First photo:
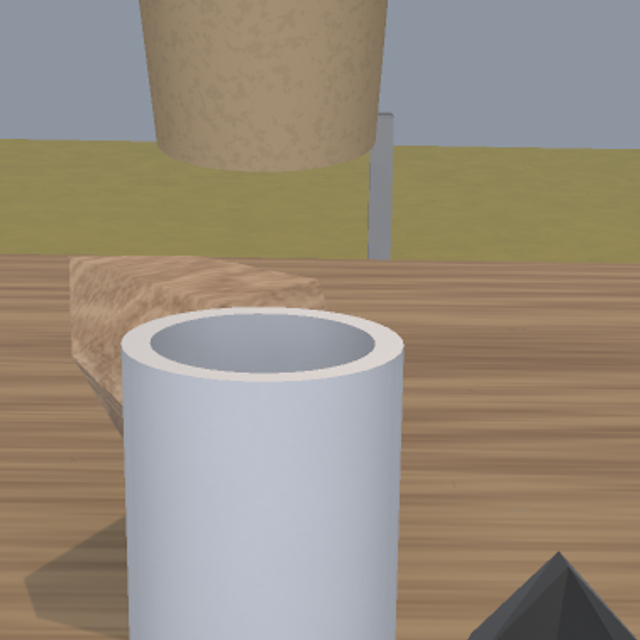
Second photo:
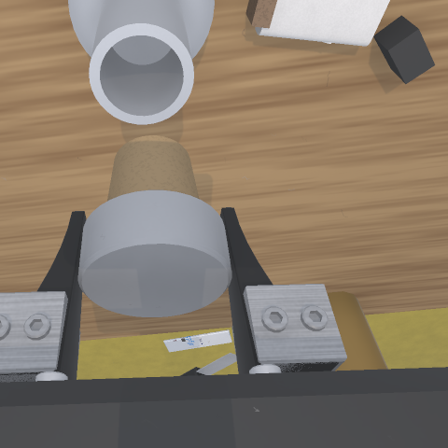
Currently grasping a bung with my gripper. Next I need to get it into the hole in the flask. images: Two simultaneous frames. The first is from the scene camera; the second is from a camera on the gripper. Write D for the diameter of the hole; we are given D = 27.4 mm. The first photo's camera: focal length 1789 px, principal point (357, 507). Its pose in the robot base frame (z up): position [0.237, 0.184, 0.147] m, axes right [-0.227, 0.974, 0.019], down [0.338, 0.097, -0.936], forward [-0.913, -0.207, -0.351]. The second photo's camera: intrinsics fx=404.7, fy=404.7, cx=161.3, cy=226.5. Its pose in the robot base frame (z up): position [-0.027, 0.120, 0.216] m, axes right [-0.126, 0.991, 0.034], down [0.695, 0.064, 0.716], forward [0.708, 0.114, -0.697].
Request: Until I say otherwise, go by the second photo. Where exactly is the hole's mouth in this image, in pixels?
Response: (141, 78)
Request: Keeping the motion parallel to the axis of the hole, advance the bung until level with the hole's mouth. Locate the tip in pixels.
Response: (150, 119)
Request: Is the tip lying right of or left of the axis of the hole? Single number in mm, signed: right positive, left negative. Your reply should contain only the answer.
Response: 2.9
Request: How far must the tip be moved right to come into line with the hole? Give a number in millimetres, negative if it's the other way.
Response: -2.9
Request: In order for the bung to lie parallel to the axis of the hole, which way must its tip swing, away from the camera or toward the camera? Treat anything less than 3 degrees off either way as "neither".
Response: away
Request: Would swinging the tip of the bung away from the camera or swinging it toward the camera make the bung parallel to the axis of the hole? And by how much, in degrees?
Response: away, 6.5 degrees
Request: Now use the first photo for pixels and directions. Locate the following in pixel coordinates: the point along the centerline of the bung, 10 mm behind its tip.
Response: (264, 47)
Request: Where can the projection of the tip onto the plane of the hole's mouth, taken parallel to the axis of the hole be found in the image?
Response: (266, 377)
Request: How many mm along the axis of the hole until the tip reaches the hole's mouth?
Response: 26.7 mm
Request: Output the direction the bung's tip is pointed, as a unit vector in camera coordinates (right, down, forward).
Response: [-0.01, 0.89, 0.45]
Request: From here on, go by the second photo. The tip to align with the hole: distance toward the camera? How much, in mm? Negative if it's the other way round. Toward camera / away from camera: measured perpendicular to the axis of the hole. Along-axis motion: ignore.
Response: 15.2
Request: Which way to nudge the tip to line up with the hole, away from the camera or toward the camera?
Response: toward
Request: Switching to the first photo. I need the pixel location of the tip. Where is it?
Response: (266, 140)
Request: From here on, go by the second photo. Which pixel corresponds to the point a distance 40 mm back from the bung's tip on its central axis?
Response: (155, 278)
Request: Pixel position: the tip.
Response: (152, 165)
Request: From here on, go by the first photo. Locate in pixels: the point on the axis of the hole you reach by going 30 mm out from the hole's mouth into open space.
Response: (263, 90)
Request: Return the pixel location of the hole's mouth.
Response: (263, 341)
